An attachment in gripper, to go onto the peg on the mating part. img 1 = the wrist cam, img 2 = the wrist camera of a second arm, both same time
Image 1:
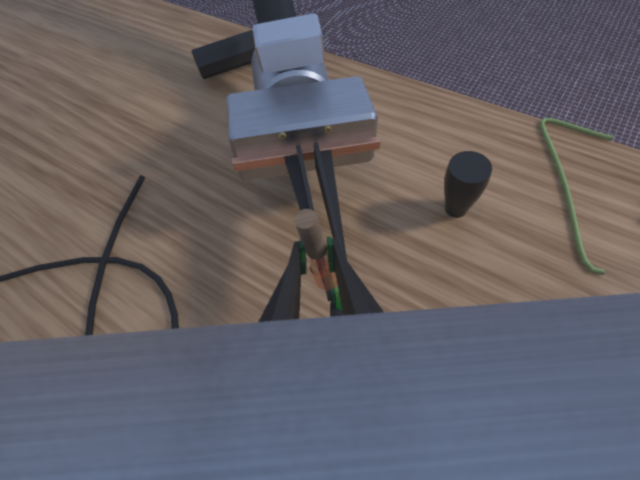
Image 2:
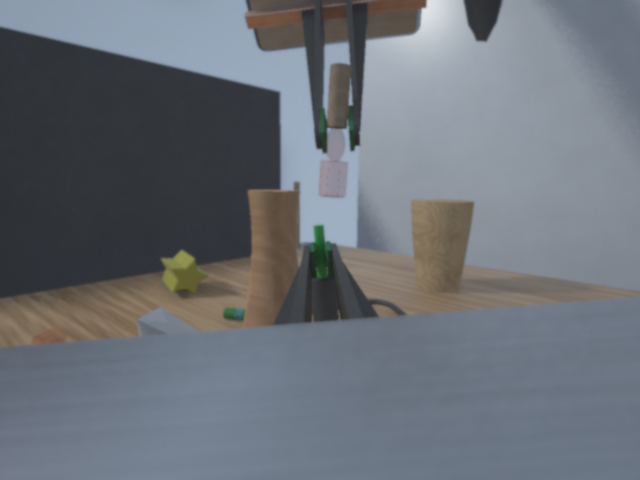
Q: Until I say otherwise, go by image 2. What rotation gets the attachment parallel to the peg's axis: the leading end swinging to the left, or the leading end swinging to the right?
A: Right
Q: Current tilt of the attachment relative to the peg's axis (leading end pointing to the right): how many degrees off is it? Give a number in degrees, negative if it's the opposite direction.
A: -8.0
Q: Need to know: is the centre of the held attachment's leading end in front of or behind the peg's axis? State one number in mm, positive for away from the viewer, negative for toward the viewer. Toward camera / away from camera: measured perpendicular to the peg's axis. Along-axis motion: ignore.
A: -0.9
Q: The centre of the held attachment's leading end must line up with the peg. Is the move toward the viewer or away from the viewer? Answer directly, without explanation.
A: Away
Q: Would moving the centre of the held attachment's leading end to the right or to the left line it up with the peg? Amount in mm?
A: 7.4 mm left
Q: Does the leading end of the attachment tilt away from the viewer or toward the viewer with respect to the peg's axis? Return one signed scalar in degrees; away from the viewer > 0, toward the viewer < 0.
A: 1.1
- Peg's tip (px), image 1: (340, 288)
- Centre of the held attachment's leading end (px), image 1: (327, 279)
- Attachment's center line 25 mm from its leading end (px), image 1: (319, 257)
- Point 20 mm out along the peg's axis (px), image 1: (341, 272)
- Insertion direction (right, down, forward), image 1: [0.02, 0.52, 0.85]
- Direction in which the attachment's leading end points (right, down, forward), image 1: [0.16, 0.51, 0.84]
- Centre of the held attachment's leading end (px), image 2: (332, 196)
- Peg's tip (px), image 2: (318, 225)
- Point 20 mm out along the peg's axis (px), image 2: (315, 183)
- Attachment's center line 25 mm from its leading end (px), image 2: (335, 142)
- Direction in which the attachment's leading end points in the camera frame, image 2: [-0.06, 0.98, 0.18]
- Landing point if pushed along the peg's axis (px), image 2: (334, 224)
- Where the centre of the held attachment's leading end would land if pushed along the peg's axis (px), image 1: (327, 289)
